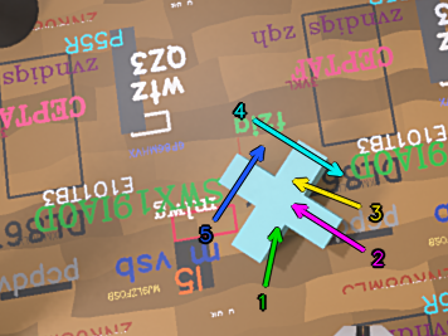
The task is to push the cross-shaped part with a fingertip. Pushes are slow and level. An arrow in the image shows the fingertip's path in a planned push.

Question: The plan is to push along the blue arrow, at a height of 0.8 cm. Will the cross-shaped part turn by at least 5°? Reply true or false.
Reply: true
